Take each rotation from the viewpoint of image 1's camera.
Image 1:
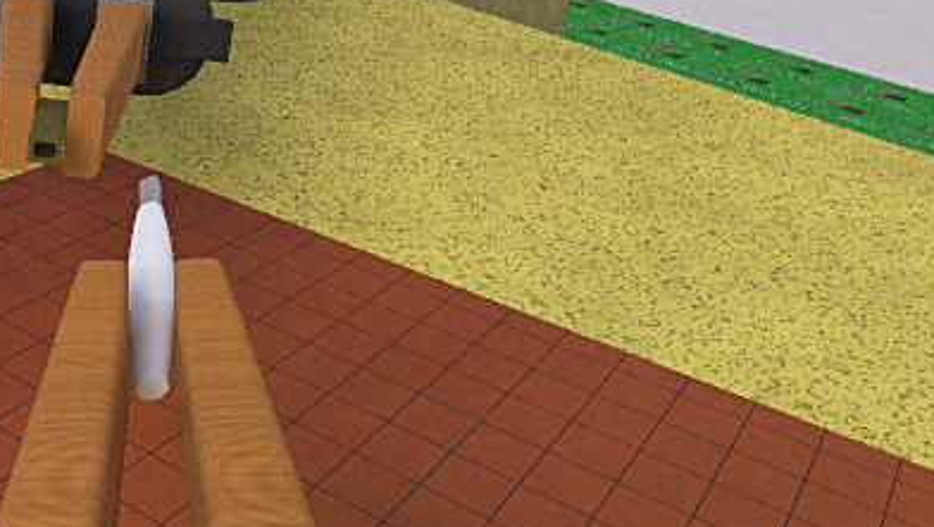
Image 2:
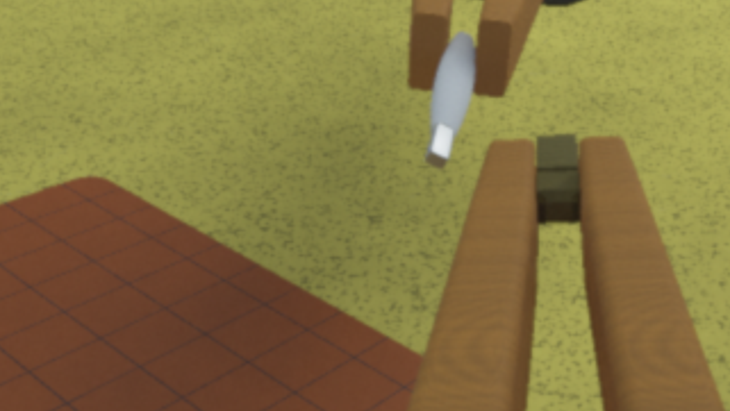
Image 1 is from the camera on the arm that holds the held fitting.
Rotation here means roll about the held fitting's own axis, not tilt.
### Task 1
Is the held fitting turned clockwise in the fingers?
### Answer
no
